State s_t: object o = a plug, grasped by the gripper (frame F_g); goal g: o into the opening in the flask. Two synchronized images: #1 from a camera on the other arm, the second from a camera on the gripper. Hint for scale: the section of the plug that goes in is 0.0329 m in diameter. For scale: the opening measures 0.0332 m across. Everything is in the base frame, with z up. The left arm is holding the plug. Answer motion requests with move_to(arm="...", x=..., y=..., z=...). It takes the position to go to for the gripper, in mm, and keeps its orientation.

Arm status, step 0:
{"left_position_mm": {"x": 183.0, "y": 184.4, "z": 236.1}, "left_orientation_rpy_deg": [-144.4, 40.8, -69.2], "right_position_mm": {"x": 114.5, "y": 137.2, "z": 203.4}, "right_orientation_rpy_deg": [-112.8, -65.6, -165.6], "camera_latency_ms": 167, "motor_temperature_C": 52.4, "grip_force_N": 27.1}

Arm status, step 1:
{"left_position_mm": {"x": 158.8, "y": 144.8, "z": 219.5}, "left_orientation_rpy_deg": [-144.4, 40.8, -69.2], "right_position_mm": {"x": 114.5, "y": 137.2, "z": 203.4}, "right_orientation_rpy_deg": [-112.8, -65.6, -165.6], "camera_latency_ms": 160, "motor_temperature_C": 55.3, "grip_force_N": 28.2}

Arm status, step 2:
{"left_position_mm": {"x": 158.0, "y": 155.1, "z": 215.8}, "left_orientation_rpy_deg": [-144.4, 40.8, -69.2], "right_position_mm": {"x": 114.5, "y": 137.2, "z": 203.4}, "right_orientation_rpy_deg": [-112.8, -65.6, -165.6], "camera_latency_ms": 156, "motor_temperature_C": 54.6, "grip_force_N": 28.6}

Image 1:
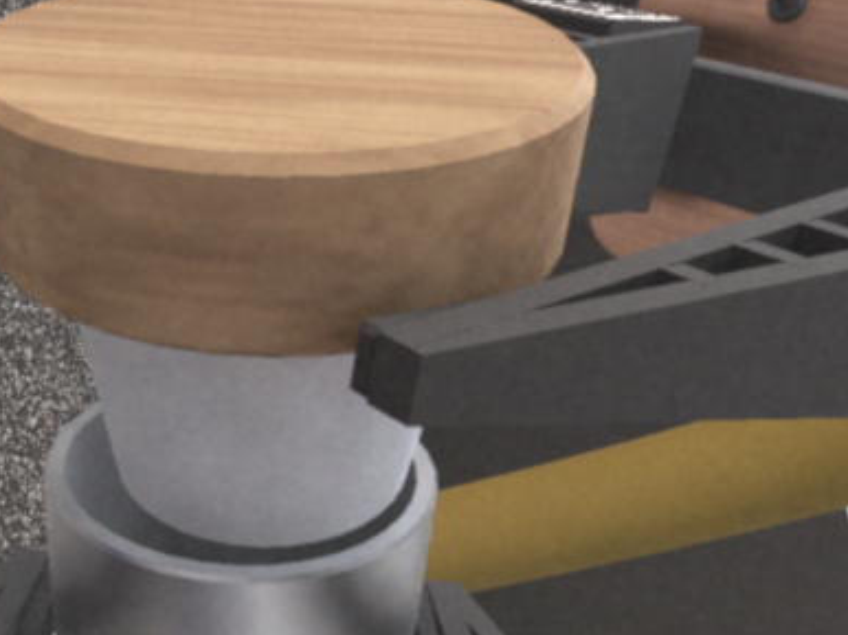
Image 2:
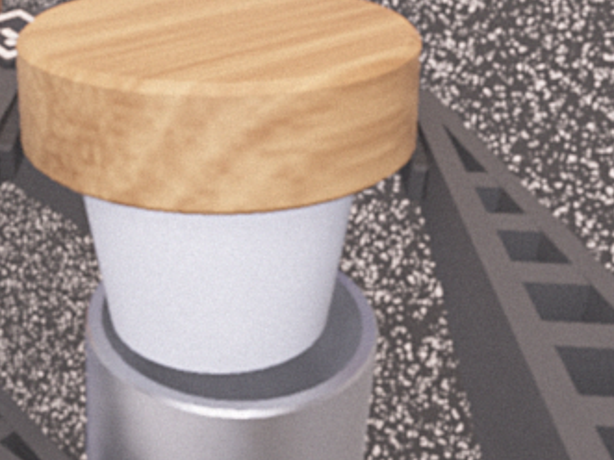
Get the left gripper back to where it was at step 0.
move_to(arm="left", x=183.0, y=184.4, z=236.1)
